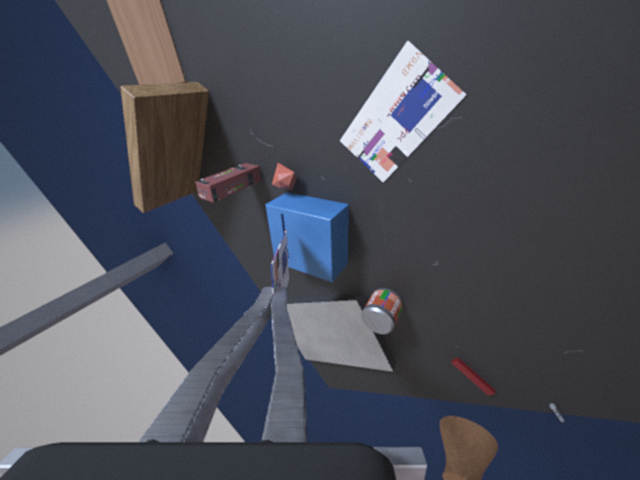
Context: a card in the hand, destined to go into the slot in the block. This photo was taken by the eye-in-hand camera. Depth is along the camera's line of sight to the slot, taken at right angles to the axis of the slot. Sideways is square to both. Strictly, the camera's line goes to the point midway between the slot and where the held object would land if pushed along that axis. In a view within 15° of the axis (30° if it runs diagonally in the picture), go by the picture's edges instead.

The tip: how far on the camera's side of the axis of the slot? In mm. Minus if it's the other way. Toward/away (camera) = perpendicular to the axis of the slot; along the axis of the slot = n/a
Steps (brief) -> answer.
Tip at (287, 254), slot at (284, 237)
Gap along the axis ≈ 16.6 mm
Pushed straight in, it lands at (296, 246)
Its miss has a component of 3.5 px nearer to the camera
Scale that way ≈ 0.62 px/mm
Offset = 3.5 / 0.62 = 5.6 mm
So: 5.6
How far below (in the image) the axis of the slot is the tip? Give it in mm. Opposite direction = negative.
15.7
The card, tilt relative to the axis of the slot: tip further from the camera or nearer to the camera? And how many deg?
32 degrees further
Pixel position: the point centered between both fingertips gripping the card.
(275, 294)
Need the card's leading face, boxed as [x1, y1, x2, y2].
[286, 230, 288, 277]
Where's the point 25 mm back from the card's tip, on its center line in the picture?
(284, 264)
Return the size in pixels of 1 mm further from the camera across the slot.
0.6
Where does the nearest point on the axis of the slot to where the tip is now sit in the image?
(275, 245)
